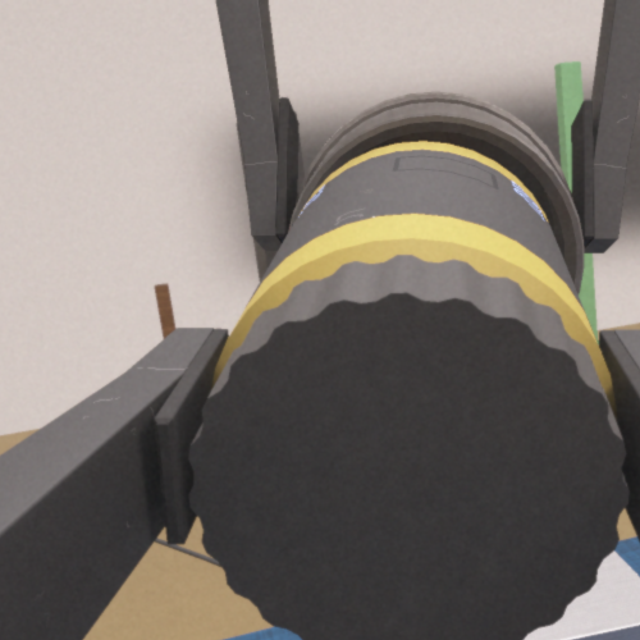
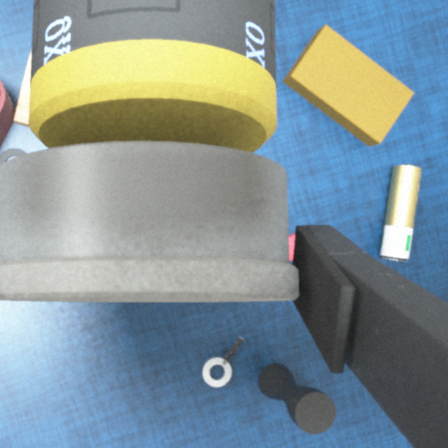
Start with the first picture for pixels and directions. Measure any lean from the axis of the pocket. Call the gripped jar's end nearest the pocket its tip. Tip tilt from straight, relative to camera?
2° toward the camera.
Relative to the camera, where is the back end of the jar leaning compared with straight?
Away from the camera
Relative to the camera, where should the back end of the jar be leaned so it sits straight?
Toward the camera
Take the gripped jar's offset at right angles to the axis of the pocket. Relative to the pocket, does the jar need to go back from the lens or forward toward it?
Back from the lens, 0.7 mm.
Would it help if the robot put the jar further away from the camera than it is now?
Yes
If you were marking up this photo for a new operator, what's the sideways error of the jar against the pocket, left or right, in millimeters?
Left, 2.3 mm
